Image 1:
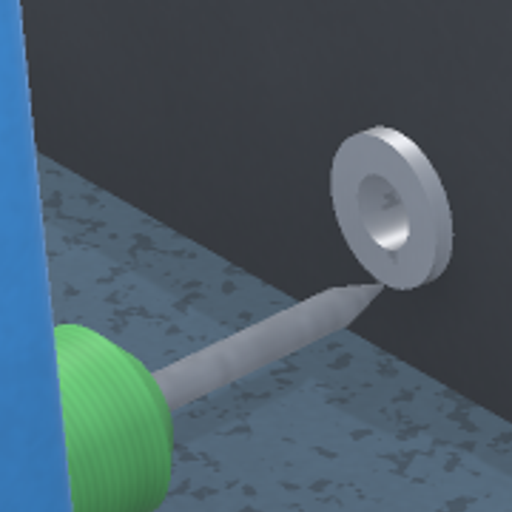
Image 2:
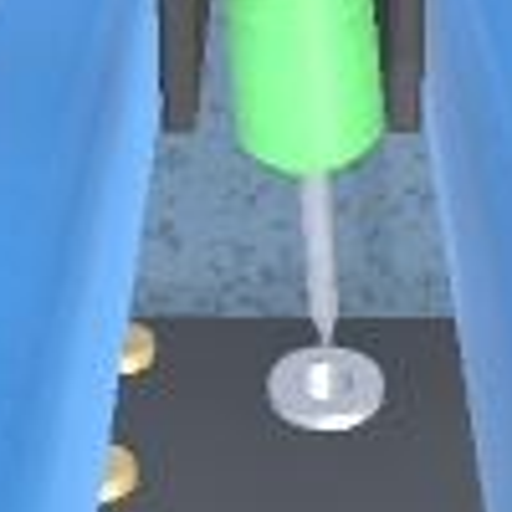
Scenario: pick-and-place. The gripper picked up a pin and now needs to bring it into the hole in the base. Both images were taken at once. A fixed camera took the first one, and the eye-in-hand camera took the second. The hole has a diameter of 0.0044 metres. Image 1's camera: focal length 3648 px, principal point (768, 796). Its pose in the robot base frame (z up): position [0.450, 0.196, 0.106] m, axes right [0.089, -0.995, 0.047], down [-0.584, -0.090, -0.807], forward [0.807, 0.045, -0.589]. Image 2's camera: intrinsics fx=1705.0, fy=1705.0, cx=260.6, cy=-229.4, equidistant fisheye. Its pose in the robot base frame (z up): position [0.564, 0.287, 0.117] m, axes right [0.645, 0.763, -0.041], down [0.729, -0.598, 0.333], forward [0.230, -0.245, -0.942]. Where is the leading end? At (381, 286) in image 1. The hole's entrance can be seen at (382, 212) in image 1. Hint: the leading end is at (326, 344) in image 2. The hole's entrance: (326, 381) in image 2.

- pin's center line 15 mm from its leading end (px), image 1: (184, 381)
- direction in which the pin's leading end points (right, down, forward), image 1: [0.65, -0.43, 0.62]
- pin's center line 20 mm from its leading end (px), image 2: (310, 138)
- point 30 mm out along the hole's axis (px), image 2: (329, 56)
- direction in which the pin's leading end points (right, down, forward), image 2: [0.08, 0.94, 0.32]
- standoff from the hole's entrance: 0.2 mm
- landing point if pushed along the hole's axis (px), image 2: (326, 345)
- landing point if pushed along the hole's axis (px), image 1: (384, 285)
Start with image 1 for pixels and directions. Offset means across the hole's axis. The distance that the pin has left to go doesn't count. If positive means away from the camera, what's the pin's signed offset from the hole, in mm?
+2.6 mm
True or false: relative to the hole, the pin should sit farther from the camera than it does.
False
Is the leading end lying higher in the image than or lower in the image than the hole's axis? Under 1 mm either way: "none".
lower
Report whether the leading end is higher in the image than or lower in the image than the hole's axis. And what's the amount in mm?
3.8 mm lower
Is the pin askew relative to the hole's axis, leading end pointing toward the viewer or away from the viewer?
away
